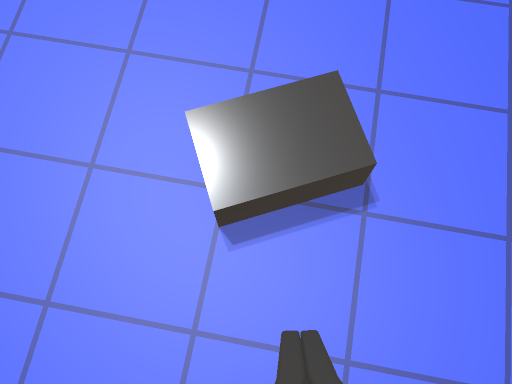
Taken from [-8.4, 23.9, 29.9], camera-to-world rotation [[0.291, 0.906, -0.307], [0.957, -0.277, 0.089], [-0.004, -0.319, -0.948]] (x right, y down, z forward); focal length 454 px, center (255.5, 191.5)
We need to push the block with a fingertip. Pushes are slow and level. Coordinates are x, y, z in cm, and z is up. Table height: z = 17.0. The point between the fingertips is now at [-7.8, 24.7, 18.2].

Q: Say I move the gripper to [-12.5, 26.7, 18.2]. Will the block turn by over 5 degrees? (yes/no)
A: yes

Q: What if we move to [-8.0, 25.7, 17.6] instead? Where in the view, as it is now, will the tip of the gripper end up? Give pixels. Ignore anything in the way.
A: [332, 339]

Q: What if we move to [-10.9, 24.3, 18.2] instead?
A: [245, 242]
